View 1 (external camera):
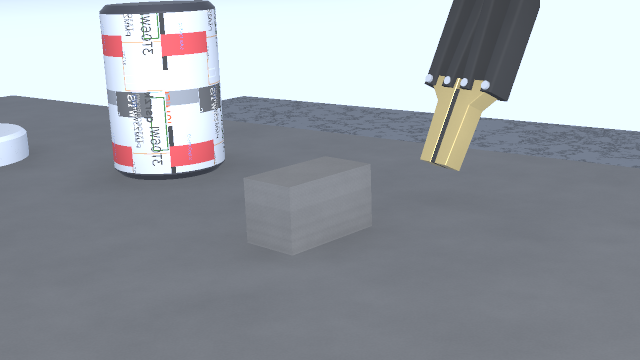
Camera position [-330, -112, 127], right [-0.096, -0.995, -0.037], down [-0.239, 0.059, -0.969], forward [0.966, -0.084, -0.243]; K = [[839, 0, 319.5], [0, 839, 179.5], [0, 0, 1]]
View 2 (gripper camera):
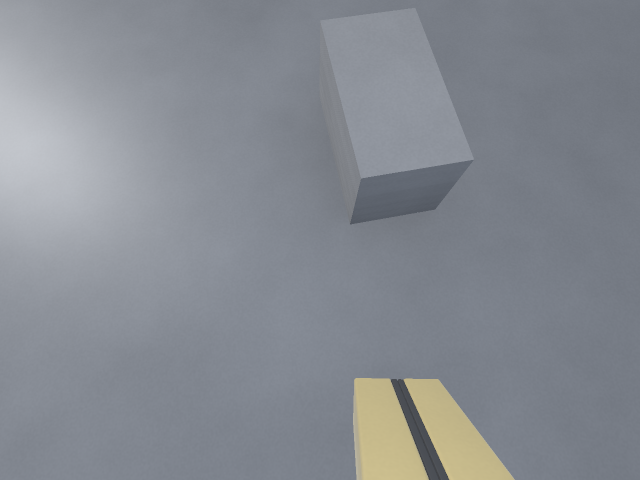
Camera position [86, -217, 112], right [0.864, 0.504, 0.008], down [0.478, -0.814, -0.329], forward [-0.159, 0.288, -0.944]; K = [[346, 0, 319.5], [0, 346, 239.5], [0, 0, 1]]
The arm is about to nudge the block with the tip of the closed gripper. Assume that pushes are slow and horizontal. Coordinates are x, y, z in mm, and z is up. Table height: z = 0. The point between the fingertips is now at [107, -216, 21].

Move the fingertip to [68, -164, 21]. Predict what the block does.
It slides, and turns clockwise by about 10° (seen from above).
